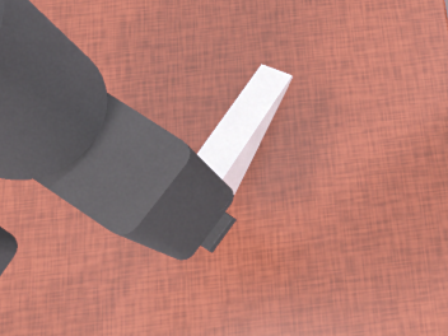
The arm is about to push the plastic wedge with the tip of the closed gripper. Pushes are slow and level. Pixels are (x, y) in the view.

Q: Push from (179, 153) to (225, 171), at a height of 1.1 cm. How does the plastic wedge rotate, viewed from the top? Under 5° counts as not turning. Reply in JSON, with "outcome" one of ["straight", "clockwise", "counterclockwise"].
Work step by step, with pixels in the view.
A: In the view, it goes mostly right.
The center of mass is at (235, 142).
The push's line passes below the center of mass.
Pushing right, below the center of mass, turns it counterclockwise.
Answer: {"outcome": "counterclockwise"}
